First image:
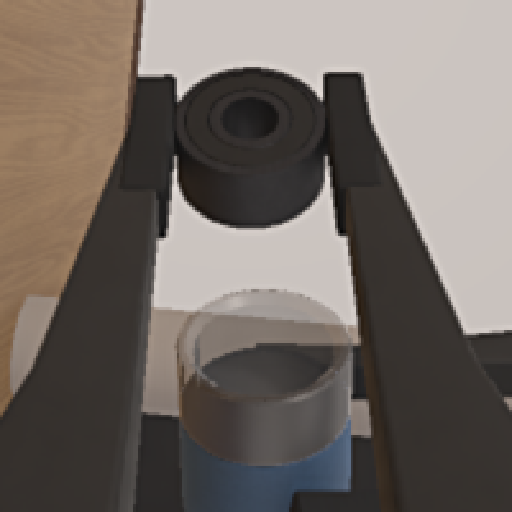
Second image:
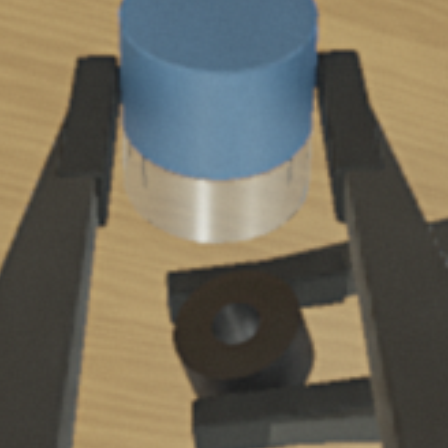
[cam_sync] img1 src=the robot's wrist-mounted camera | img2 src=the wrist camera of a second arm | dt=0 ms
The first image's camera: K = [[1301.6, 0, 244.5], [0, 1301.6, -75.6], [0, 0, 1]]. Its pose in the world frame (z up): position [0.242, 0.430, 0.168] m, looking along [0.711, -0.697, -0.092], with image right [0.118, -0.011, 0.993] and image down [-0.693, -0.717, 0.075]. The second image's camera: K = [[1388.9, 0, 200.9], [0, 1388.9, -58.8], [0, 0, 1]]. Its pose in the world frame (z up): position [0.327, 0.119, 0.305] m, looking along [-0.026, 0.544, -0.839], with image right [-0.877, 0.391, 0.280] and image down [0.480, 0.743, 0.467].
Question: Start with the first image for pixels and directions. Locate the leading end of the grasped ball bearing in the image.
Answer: [251, 170]
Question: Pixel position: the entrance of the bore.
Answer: [263, 341]
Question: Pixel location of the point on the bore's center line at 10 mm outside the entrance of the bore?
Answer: [263, 285]
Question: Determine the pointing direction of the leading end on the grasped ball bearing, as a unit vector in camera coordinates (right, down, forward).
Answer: [0.01, 0.80, 0.60]
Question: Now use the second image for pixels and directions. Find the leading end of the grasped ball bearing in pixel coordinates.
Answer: [235, 322]
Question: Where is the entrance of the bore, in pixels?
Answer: [216, 178]
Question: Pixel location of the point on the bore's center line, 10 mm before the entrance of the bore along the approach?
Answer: [216, 230]
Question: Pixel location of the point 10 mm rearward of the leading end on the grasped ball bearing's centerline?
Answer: [252, 363]
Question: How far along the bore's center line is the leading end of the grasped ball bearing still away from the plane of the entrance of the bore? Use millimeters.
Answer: 31 mm
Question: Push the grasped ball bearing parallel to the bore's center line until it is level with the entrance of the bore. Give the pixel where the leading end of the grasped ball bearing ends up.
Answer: [239, 168]
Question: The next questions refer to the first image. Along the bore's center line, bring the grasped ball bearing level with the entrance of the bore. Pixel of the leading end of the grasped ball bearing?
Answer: [254, 357]
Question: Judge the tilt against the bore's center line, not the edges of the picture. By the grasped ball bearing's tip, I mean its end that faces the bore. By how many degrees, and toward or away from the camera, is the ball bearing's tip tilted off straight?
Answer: 16 degrees, away from the camera.
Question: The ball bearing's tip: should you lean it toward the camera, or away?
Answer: toward
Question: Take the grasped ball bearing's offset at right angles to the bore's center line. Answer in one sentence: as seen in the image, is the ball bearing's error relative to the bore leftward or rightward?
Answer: Its error is leftward.
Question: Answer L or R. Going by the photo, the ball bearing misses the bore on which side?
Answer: L
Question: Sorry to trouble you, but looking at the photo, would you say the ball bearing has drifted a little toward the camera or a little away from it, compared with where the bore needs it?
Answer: toward
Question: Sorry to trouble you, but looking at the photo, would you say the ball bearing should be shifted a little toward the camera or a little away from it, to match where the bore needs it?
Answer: away
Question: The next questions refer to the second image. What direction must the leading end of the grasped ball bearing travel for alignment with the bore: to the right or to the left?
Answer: Left
